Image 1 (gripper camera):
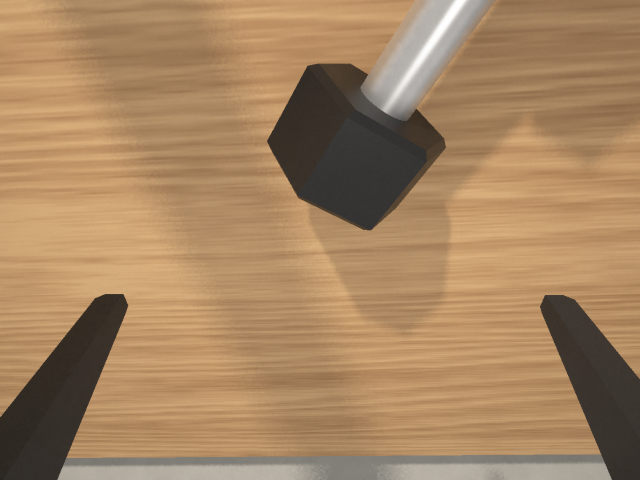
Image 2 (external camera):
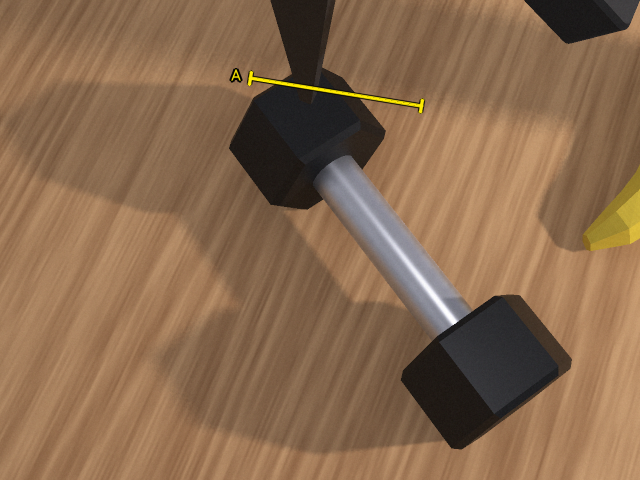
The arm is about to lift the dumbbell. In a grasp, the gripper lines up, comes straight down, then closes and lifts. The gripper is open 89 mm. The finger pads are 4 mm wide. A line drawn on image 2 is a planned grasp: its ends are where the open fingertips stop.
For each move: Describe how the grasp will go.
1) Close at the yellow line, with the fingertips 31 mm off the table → It slips out as the fingers close.
